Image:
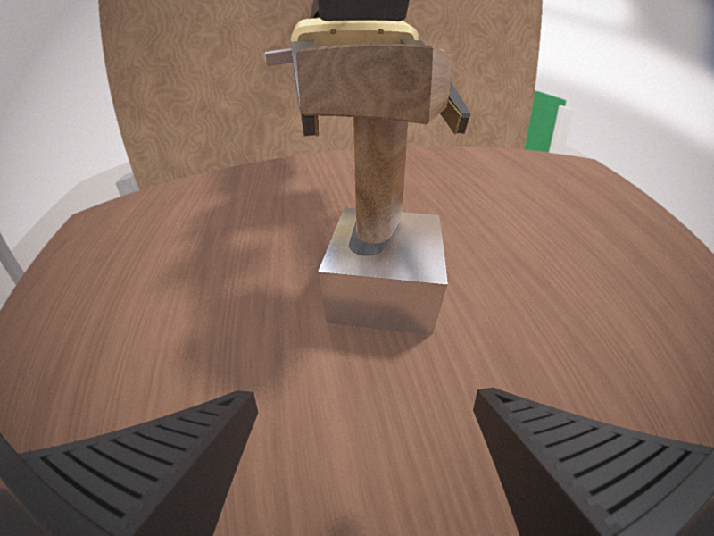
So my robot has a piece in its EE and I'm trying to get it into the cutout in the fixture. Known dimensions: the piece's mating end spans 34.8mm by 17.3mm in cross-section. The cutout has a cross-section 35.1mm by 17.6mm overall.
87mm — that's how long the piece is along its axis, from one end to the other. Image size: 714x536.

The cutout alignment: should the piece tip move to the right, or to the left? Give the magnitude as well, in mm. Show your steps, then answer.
Lower end at [380, 225], cutout at [369, 234]
Gap along the axis ≈ 1.8 mm
Pushed straight in, it lands at [379, 228]
Its miss has a component of 10.6 px to the right
Scale that way ≈ 1.94 px/mm
Offset = 10.6 / 1.94 = 5.5 mm
Answer: 5.5 mm left
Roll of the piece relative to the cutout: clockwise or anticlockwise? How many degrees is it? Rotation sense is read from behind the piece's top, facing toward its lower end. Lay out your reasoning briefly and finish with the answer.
Across its lower end, its midline runs from [366, 222] to [394, 228]
Matched to the cutout, that would run from [365, 224] to [394, 226]
So it's rolled about 15° clockwise
Answer: 15° clockwise
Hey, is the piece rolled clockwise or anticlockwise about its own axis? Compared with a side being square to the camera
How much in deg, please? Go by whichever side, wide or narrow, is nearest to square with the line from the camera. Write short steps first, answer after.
Across its lower end, its midline runs from [366, 222] to [394, 228]
Square to the camera, that would run from [365, 225] to [394, 226]
So it's rolled about 19° clockwise
Answer: 19° clockwise
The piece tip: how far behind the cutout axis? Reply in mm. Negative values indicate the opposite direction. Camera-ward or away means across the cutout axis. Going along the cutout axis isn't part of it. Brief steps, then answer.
Lower end at [380, 225], cutout at [369, 234]
Gap along the axis ≈ 1.8 mm
Pushed straight in, it lands at [379, 228]
Its miss has a component of 6.1 px away from the viewer
Scale that way ≈ 1.09 px/mm
Offset = 6.1 / 1.09 = 5.6 mm
Answer: 5.6
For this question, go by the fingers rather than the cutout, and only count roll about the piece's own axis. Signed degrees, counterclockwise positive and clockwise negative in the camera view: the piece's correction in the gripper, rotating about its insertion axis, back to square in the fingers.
31°
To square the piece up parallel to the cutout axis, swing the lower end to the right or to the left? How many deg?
0°
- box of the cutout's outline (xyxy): [348, 216, 387, 256]
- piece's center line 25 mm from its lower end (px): [381, 181]
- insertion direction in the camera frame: [0.02, 0.75, 0.66]
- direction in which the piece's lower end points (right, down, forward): [0.02, 0.75, 0.66]
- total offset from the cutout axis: 7.8 mm
